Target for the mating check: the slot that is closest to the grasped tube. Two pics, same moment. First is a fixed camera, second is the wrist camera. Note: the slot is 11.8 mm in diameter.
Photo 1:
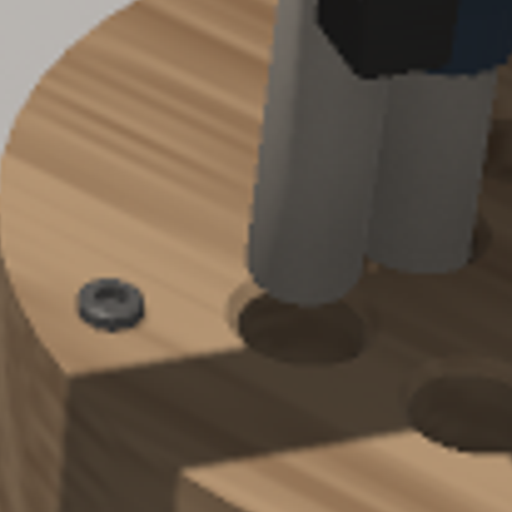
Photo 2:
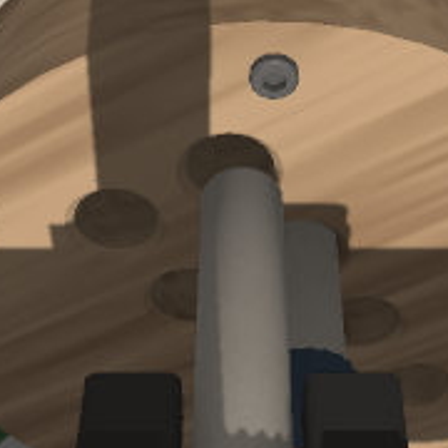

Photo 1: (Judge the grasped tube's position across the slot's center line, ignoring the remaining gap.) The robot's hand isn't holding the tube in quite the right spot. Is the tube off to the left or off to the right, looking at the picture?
It's off to the left.

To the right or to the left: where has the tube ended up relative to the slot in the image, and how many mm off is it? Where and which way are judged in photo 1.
To the left, 0.6 mm

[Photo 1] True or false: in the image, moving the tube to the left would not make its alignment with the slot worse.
False

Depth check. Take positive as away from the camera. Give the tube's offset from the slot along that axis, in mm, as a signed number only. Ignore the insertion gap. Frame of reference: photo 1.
+1.5
